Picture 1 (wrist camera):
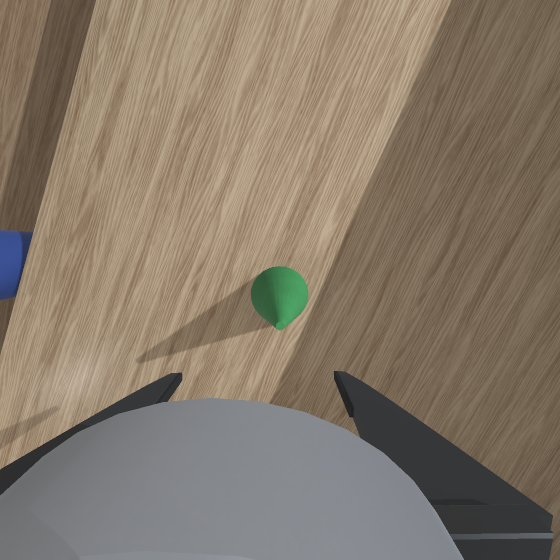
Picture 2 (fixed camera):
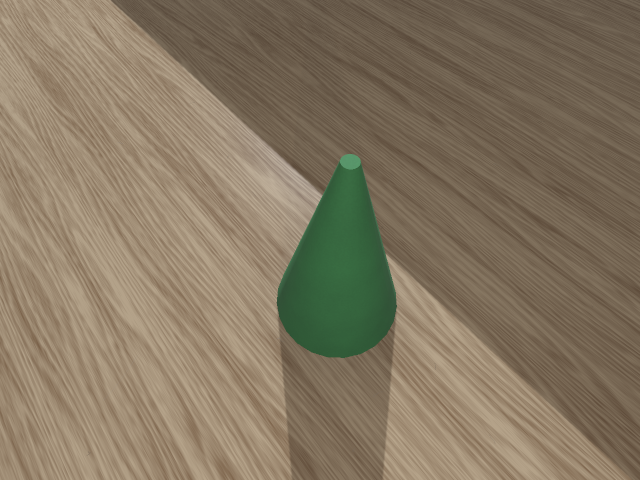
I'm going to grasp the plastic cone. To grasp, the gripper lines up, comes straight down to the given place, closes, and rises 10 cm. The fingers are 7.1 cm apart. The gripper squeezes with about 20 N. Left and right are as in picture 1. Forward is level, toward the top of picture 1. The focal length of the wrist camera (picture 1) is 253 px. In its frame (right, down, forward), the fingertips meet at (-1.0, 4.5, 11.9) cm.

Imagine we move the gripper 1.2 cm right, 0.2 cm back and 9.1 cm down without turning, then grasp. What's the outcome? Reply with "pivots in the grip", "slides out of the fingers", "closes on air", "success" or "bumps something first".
success

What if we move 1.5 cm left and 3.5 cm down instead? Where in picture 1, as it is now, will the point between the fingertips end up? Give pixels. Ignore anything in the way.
(238, 344)

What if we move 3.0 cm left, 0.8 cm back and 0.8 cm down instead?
(199, 381)

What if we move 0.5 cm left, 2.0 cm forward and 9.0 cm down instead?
(260, 293)
